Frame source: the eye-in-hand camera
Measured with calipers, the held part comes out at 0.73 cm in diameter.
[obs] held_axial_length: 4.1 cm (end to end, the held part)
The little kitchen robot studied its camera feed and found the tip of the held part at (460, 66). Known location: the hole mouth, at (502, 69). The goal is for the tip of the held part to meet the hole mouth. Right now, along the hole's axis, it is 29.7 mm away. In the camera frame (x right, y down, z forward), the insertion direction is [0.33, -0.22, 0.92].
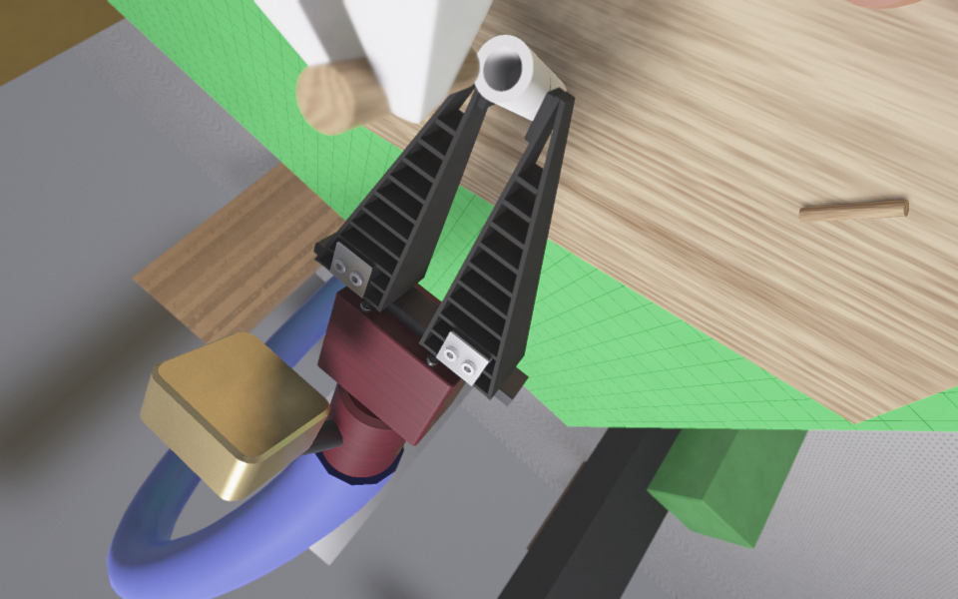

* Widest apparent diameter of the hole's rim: 45 px
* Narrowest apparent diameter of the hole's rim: 39 px
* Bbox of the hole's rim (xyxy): [483, 47, 522, 91]
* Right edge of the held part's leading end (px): (480, 64)
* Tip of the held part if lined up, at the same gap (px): (453, 34)
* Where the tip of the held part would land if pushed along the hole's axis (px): (507, 93)
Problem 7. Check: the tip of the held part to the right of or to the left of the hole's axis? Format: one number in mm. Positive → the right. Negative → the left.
1
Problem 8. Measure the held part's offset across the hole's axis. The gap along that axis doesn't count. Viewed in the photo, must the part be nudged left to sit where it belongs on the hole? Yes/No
Yes
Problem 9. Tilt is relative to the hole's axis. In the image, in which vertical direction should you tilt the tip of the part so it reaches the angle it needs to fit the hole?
Down
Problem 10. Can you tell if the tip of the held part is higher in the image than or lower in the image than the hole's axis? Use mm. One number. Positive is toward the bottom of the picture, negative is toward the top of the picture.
5
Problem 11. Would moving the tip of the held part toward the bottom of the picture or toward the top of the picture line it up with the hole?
Up
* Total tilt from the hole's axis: 16 degrees
